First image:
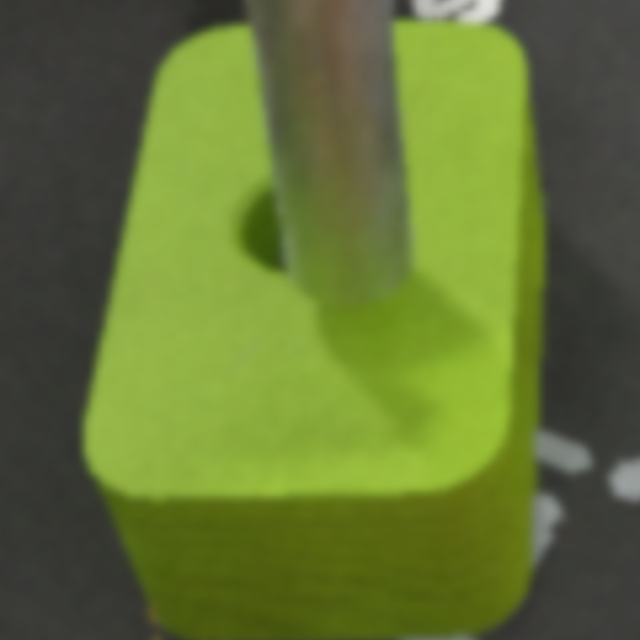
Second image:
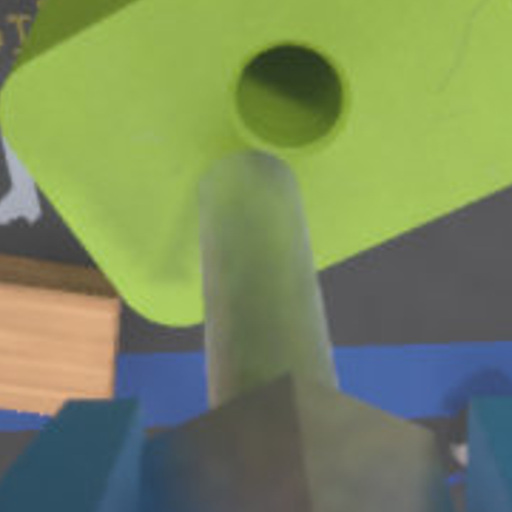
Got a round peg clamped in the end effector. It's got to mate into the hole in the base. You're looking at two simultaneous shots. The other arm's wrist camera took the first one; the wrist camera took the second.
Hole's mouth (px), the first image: [301, 219]
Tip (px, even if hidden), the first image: [352, 269]
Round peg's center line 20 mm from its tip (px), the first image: [334, 122]
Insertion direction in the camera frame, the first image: [0.04, 0.67, 0.74]
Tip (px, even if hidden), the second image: [248, 190]
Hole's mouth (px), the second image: [289, 101]
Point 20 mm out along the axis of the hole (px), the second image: [287, 184]
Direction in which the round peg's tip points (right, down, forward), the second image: [-0.10, -0.67, 0.74]
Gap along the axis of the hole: 3.1 mm
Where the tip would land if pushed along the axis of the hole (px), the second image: [249, 178]
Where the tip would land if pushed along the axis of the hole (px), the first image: [356, 288]
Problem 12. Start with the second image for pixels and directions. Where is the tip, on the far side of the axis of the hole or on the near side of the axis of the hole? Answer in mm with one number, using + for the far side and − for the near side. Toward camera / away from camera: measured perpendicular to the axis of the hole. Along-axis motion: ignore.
10.3
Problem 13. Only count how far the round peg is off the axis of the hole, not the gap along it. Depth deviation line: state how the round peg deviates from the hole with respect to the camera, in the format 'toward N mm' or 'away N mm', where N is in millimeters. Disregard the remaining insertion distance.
away 10.3 mm
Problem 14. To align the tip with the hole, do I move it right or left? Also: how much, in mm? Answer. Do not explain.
4.4 mm right
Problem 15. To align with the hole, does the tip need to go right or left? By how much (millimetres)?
4.4 mm right
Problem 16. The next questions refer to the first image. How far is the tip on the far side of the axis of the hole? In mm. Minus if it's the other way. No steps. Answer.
-10.6
